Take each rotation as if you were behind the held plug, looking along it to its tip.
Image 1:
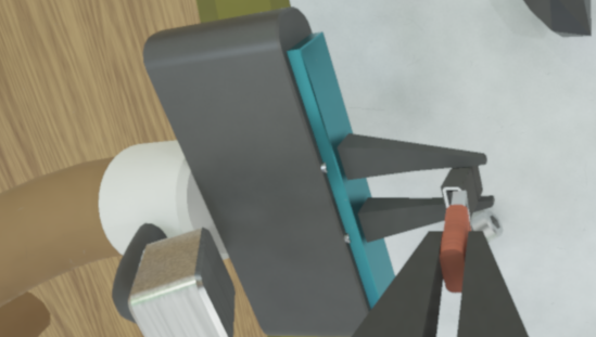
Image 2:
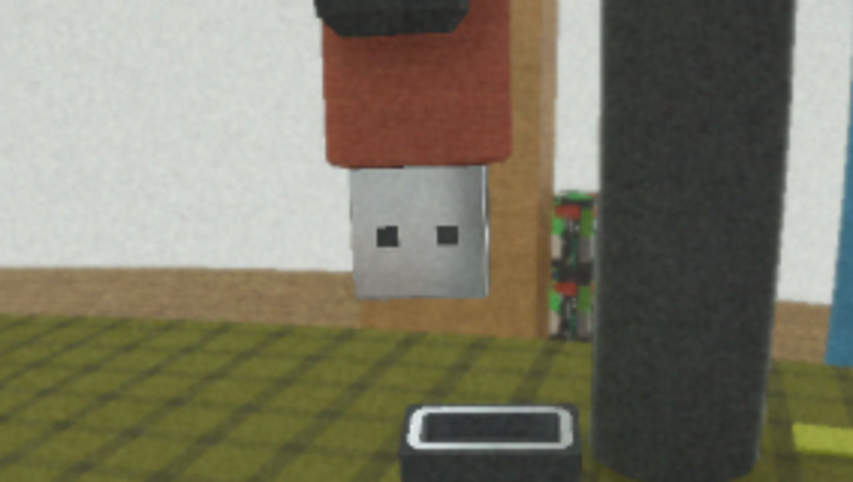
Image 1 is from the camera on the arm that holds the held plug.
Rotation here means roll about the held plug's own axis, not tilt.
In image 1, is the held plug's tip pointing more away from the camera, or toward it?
Away
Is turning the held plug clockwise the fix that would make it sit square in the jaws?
Yes
